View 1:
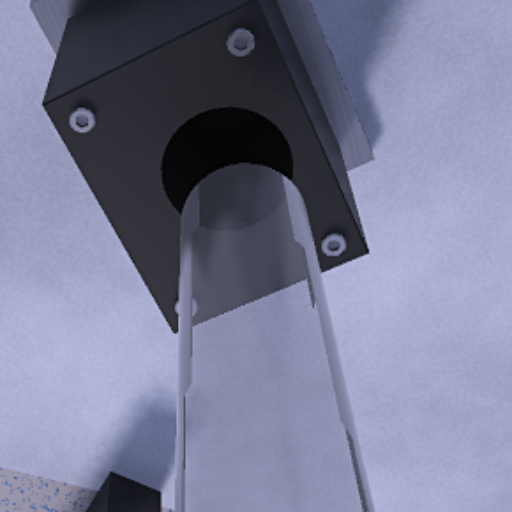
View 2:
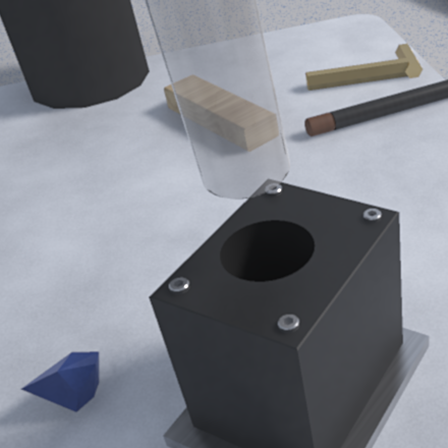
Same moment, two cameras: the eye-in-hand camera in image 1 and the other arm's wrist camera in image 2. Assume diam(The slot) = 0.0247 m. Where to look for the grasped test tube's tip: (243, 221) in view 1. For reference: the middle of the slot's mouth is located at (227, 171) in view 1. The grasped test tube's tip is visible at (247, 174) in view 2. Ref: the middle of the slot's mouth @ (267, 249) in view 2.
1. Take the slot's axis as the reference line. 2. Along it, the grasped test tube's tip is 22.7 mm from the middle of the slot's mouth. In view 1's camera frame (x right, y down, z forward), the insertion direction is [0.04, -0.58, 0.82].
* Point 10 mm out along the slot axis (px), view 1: (228, 193)
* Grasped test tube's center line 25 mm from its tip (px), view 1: (250, 286)
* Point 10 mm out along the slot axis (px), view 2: (261, 218)
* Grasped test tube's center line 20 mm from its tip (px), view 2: (228, 101)
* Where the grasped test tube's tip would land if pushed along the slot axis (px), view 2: (260, 246)
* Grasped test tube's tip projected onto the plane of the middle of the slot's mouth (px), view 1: (238, 167)
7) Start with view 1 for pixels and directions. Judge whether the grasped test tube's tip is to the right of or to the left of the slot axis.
Right
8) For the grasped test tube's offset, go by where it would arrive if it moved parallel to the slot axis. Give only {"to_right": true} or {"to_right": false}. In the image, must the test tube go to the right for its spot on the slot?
{"to_right": false}
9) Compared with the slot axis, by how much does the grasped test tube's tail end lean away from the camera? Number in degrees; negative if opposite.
-3
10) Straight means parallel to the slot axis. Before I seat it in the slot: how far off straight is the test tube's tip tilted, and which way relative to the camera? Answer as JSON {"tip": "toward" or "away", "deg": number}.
{"tip": "away", "deg": 3}
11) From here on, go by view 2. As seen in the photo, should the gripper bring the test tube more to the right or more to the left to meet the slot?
It should bring it more to the right.
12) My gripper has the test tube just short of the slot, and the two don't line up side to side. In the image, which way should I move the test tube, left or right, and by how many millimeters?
Right, 1.5 mm
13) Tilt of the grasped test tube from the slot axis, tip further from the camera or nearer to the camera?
Further
